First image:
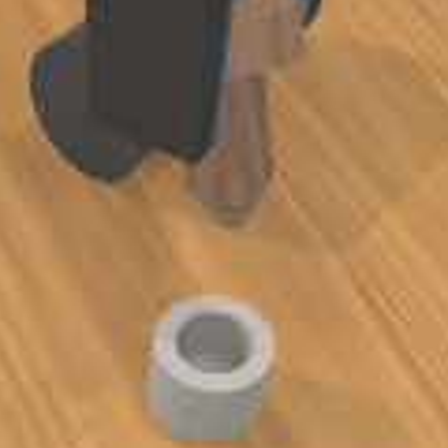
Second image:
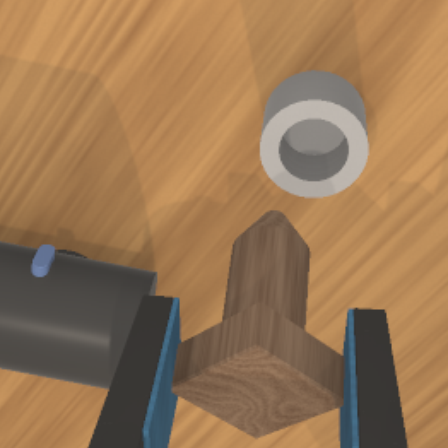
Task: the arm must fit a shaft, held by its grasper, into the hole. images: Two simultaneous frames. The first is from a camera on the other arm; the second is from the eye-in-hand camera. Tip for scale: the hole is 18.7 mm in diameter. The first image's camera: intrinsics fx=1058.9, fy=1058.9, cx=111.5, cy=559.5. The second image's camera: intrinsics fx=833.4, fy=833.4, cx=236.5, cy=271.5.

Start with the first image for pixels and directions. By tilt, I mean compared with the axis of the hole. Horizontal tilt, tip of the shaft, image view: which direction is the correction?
Left
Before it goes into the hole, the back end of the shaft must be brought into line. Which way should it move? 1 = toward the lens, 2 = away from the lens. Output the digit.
1
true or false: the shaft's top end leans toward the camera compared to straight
false
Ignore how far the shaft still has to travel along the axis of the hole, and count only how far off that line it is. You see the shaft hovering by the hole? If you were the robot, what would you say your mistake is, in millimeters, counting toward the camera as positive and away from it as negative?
-9.6 mm
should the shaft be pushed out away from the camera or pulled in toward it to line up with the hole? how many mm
pulled in toward the camera, 9.6 mm
